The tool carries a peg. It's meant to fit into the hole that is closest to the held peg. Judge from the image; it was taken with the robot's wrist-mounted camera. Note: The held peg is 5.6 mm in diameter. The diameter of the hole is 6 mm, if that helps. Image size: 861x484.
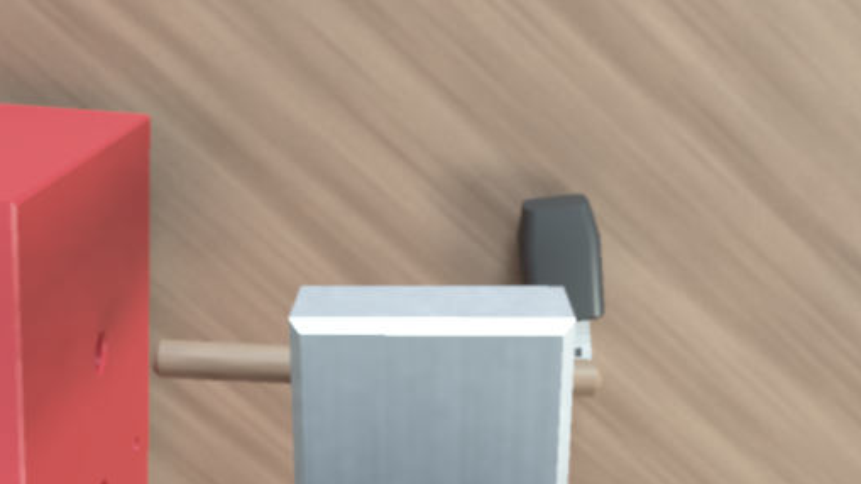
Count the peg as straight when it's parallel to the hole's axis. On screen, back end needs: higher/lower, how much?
Lower, 2°
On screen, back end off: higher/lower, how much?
Higher, 2°
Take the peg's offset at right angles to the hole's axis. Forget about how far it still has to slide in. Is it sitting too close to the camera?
Yes
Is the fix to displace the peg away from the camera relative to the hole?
Yes
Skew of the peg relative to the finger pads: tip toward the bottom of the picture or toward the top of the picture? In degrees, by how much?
Up, 4°
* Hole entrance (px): (101, 353)
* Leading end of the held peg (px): (154, 358)
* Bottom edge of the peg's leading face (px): (154, 371)
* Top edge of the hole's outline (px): (102, 333)
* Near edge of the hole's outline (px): (96, 352)
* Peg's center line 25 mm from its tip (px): (324, 366)
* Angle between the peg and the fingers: 94°
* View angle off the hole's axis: 77°
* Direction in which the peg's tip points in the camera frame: [-1.00, -0.05, -0.03]
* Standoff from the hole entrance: 0.0087 m
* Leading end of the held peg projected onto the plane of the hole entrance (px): (95, 354)
